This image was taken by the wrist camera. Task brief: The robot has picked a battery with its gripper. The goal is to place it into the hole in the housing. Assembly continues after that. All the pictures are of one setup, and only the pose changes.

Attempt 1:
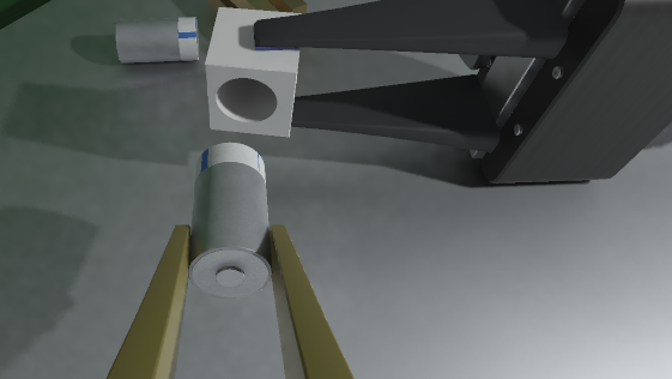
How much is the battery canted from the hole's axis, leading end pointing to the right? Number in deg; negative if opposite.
-7
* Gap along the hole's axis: 41.5 mm

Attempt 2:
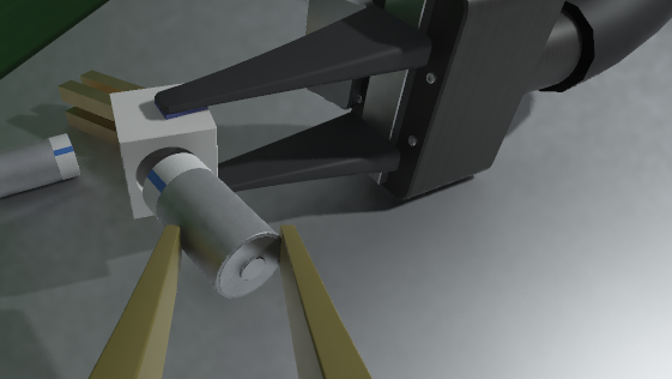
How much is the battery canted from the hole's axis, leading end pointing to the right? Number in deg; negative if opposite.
-18
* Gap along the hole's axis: 14.2 mm

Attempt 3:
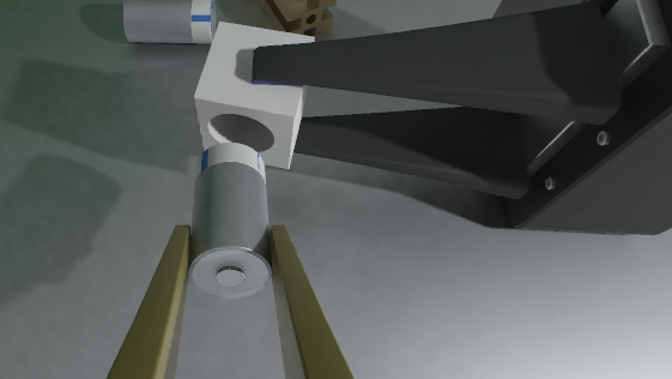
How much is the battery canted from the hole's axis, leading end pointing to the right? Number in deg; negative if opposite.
-10
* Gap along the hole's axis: 15.8 mm

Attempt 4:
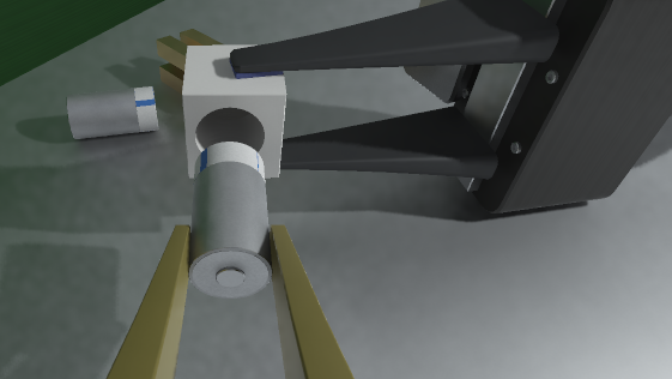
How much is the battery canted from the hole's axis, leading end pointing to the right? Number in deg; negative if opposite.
0
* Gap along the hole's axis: 10.1 mm

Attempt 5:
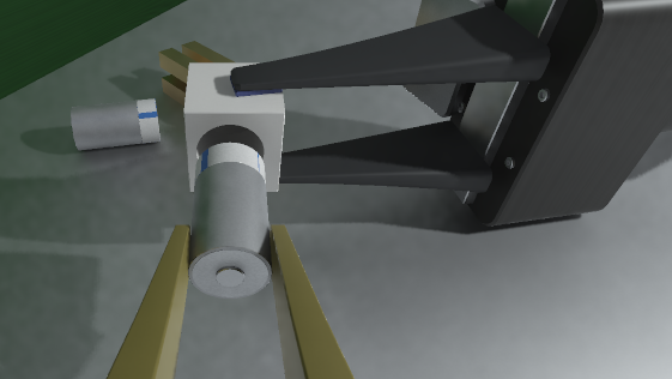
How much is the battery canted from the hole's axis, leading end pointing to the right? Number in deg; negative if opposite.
0
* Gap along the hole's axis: 10.1 mm

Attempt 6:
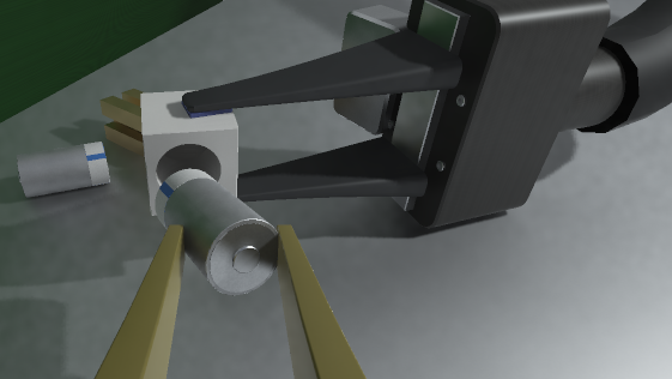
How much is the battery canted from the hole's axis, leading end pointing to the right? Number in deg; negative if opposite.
-17
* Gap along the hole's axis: 15.1 mm

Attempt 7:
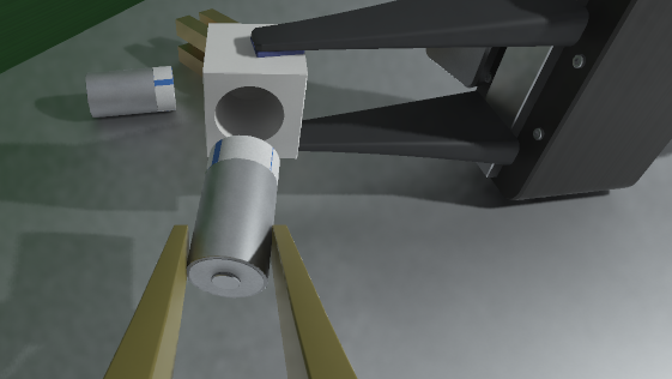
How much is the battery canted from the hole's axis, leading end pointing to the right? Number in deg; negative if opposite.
6
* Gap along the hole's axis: 16.7 mm

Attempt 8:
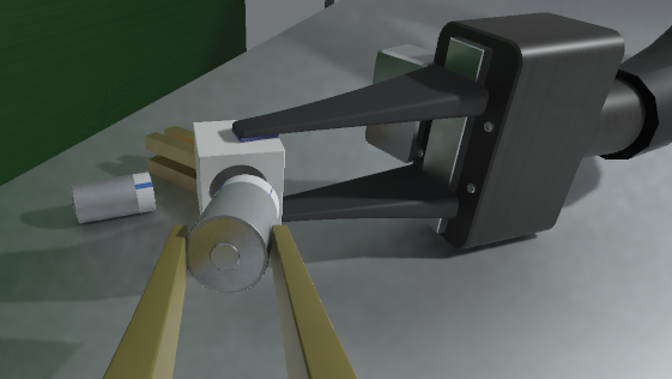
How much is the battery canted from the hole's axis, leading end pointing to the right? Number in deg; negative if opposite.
12
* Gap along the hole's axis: 25.8 mm
